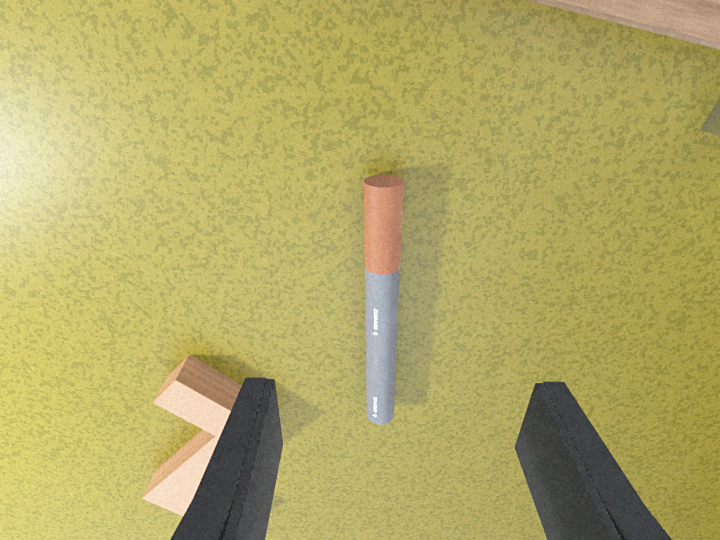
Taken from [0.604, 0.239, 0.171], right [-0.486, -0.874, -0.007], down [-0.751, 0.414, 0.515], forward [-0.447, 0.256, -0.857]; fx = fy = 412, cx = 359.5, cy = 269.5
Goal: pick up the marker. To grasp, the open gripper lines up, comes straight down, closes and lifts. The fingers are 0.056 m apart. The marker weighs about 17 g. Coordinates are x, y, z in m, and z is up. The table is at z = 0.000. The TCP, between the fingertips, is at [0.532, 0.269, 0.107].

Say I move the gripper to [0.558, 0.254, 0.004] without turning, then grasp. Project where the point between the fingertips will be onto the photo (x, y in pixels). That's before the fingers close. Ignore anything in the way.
[385, 158]

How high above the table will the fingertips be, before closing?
0.004 m

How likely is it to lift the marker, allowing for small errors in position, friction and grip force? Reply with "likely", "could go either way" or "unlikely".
likely

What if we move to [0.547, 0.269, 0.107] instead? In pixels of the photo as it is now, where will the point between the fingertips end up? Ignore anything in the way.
[370, 372]

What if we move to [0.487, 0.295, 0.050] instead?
[380, 388]
